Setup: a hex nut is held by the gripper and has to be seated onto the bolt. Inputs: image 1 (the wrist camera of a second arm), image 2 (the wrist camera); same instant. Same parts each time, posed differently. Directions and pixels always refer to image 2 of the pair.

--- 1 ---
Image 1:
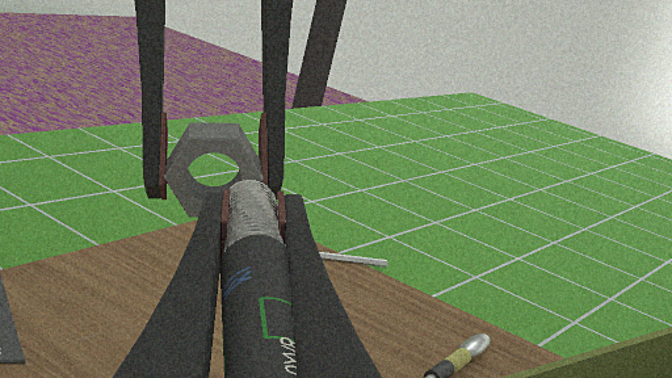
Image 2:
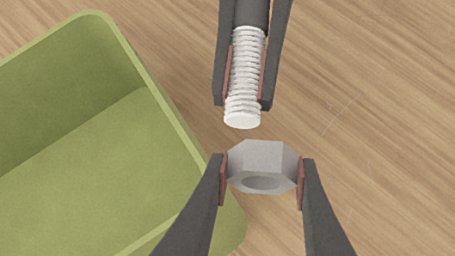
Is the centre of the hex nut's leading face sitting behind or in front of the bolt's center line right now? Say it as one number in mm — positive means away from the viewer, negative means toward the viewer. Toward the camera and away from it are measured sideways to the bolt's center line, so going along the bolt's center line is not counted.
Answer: -2.0

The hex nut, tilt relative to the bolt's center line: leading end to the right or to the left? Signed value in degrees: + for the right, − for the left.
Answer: 0.8

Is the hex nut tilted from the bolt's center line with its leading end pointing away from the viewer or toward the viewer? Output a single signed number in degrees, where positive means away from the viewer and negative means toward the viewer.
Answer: 3.6

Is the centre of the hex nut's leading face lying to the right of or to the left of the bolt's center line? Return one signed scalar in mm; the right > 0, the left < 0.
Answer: 6.1

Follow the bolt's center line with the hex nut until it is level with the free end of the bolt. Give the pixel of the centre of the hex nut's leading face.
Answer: (265, 121)

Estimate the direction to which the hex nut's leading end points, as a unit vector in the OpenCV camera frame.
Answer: [0.07, -0.91, 0.40]

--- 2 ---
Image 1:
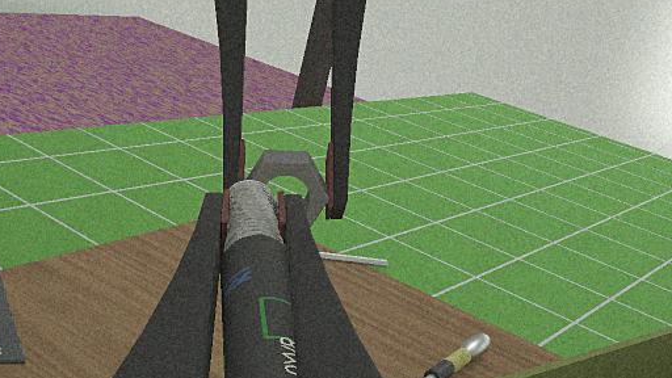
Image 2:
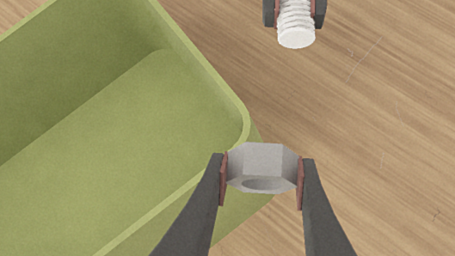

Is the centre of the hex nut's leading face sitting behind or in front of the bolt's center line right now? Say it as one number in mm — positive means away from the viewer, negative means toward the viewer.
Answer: 8.4

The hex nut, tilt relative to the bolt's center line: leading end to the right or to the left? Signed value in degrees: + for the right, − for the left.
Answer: 4.5

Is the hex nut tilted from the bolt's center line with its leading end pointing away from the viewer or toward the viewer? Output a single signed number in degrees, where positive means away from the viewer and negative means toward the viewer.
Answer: 0.2

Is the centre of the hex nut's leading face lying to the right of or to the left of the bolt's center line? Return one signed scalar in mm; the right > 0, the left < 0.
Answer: -9.6

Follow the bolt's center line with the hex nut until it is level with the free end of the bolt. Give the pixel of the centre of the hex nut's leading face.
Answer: (261, 56)

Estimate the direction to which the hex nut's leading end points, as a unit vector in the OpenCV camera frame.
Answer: [0.06, -0.94, 0.34]

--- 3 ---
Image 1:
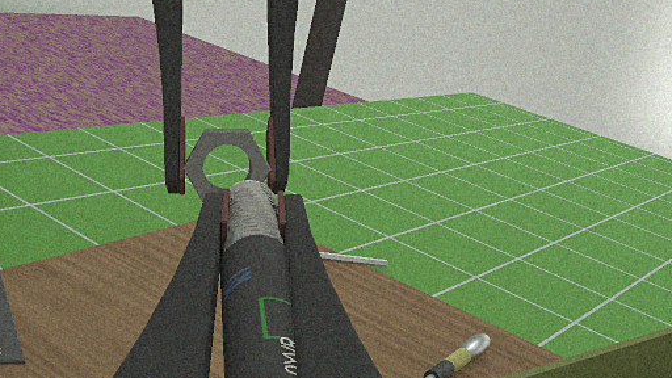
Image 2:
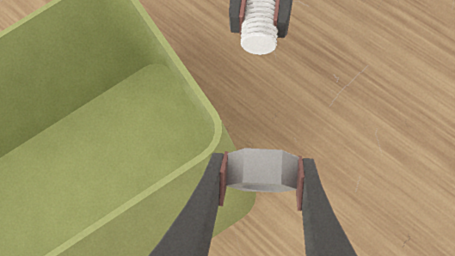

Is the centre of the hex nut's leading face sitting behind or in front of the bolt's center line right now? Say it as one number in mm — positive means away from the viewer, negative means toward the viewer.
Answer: 3.5

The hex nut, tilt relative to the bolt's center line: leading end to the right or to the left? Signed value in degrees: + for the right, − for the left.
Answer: -0.6

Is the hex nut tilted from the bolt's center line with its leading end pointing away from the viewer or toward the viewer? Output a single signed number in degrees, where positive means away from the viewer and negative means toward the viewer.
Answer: -12.0

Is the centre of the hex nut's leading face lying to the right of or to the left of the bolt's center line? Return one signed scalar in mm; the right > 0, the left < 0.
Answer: 3.0

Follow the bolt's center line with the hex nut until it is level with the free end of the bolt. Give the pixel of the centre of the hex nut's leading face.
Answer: (269, 52)

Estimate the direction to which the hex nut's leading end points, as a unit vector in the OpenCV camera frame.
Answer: [0.05, -0.98, 0.20]
